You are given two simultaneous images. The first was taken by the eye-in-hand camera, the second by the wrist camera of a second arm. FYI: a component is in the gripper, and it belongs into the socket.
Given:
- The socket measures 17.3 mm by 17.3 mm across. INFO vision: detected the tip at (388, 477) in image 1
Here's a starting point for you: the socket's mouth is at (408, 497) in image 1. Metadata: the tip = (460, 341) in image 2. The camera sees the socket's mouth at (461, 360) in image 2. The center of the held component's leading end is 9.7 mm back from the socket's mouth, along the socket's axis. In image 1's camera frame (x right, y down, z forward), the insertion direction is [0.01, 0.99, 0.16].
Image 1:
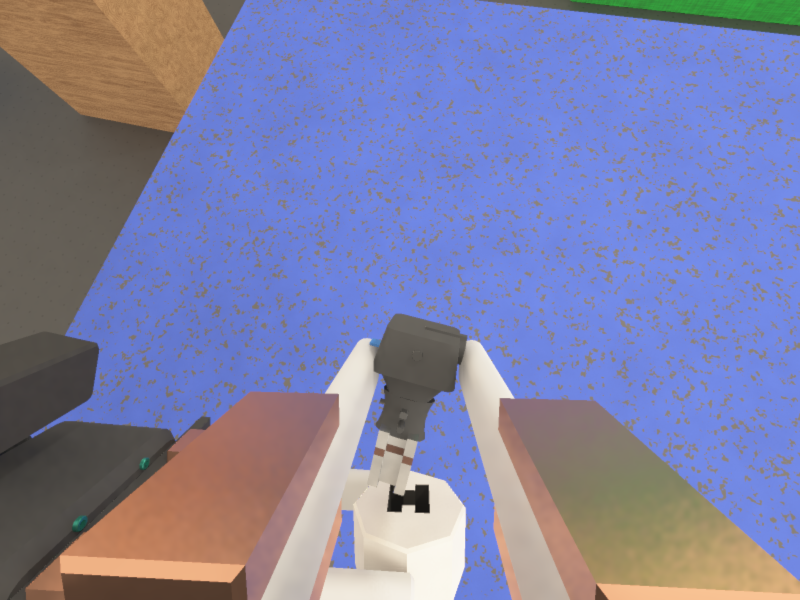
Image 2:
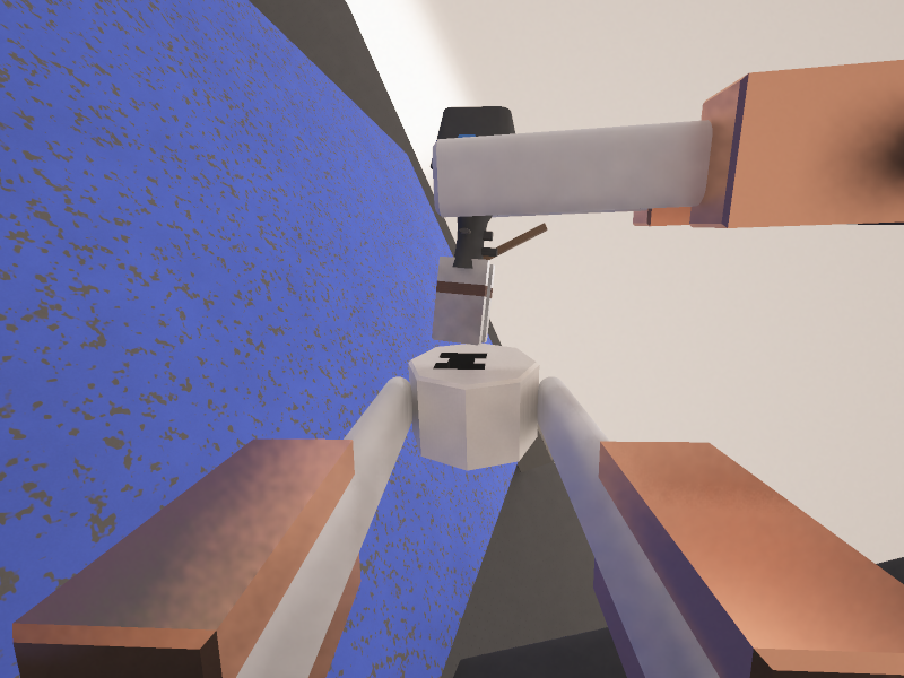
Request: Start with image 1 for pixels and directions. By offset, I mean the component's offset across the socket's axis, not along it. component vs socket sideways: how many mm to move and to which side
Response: 8 mm, right
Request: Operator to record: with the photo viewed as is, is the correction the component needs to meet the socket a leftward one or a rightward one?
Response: Rightward
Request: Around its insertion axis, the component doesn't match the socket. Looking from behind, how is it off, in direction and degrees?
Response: Clockwise by 6°
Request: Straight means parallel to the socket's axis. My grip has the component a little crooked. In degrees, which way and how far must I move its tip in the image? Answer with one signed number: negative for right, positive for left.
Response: -12°
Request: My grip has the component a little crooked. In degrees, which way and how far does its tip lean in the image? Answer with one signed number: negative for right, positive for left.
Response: 12°
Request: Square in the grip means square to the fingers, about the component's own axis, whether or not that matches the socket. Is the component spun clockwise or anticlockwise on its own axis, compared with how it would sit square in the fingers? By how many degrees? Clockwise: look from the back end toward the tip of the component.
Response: 7° clockwise
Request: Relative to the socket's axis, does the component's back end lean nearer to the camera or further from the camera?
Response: Nearer
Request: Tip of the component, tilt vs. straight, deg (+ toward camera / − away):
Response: -7°
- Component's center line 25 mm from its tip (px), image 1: (401, 426)
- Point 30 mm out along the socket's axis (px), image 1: (408, 431)
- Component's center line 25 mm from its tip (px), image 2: (468, 264)
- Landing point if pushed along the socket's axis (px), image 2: (460, 368)
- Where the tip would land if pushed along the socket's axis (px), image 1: (389, 498)
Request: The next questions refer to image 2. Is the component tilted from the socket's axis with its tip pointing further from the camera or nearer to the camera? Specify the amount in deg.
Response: 12° nearer
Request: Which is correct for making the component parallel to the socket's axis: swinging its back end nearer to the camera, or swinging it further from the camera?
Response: Nearer
